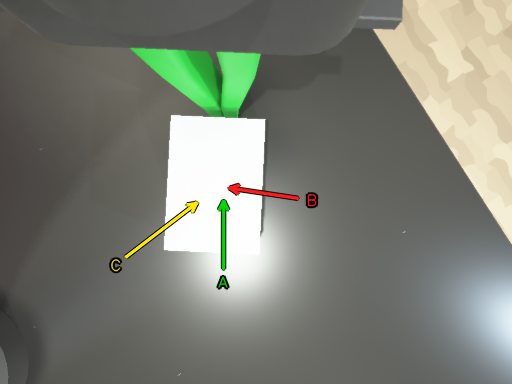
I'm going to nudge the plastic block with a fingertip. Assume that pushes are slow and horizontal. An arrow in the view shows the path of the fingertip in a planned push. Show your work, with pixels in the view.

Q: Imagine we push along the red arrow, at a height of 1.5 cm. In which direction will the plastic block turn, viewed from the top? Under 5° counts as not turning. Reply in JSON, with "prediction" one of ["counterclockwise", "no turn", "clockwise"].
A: Center of mass: [219, 186]
Path: [297, 198] to [230, 188]
The line of the push goes through the center of mass.
That leaves almost no lever to turn it.
Answer: {"prediction": "no turn"}
